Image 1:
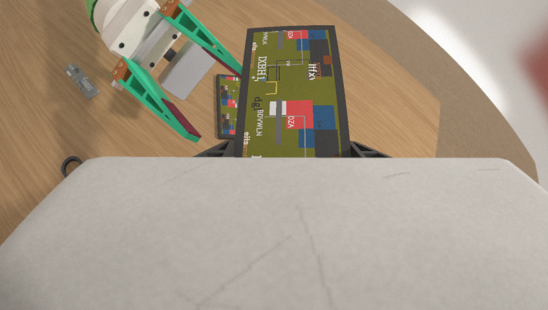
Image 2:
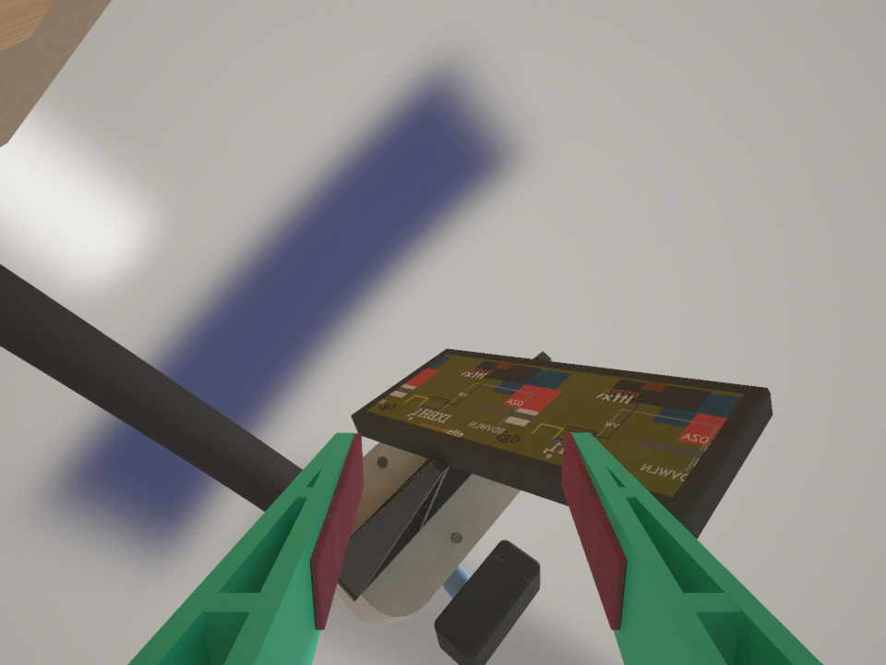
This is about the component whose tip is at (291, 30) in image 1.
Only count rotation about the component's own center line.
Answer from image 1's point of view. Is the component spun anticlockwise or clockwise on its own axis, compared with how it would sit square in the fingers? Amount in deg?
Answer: 7° anticlockwise
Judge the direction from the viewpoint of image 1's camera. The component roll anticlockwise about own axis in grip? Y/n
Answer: Yes
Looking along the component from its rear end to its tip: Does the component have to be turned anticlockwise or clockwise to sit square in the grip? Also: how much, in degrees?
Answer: 7° clockwise
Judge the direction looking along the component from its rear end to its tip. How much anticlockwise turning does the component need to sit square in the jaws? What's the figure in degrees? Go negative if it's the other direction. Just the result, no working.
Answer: -7
